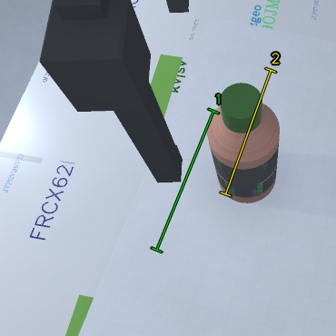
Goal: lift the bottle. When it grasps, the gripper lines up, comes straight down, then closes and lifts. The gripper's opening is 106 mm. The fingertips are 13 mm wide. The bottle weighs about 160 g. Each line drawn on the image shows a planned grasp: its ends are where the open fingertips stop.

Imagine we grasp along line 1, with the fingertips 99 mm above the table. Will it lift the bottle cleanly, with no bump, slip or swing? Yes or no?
No
